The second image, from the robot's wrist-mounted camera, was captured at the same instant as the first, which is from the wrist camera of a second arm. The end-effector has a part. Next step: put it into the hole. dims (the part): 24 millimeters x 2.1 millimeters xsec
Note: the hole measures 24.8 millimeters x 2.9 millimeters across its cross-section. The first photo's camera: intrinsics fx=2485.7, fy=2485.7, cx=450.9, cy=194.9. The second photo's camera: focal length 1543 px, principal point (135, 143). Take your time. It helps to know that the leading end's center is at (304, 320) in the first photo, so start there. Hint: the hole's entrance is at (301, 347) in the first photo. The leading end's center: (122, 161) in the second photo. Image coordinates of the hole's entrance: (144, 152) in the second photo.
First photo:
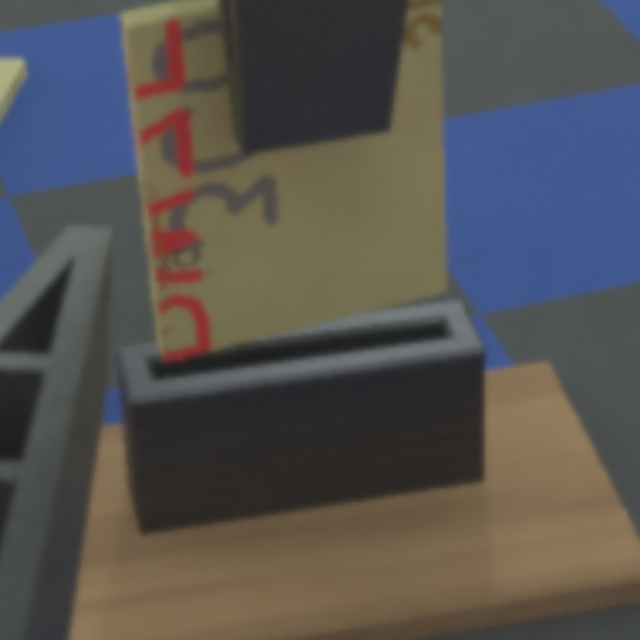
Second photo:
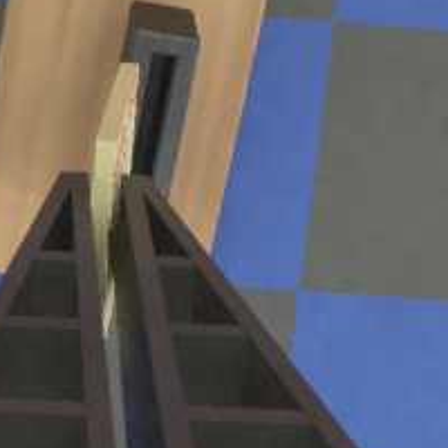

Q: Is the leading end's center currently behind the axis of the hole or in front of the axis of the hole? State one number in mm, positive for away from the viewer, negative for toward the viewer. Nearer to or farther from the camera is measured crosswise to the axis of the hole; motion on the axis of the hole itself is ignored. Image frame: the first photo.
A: -2.9
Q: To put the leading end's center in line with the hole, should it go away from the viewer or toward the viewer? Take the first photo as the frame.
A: away
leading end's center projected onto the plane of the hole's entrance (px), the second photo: (121, 147)
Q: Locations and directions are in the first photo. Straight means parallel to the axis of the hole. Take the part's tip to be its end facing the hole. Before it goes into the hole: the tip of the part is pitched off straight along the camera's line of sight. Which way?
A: Away from the lens
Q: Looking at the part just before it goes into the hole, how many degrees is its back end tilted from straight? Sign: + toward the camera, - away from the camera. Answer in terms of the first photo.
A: +6°
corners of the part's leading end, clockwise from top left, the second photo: (121, 61), (139, 63), (123, 256), (106, 254)
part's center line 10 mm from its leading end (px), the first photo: (297, 222)
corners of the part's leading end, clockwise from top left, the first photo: (157, 347), (438, 279), (447, 293), (164, 363)
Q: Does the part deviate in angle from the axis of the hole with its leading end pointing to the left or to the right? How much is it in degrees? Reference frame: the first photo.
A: 1° right
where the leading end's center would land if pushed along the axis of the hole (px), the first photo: (306, 366)
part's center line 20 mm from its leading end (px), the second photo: (107, 217)
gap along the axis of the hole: 4.5 mm
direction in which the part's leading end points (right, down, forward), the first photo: [0.02, 0.80, 0.60]
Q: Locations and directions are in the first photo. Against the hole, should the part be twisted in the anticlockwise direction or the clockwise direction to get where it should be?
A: clockwise
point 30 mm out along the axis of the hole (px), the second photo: (153, 255)
